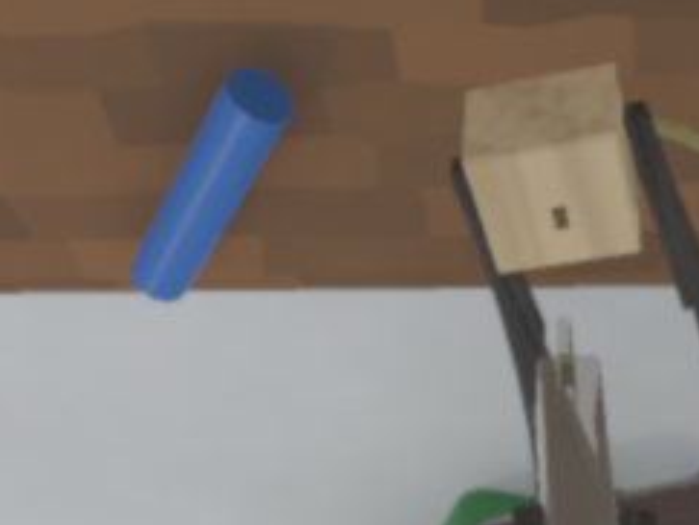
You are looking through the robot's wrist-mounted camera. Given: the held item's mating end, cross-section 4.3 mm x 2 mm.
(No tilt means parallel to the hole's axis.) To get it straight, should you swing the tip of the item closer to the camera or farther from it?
closer
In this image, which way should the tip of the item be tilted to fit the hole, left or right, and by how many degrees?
Right, 3 degrees
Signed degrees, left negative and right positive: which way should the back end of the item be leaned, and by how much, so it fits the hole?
-3°
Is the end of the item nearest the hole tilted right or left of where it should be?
left
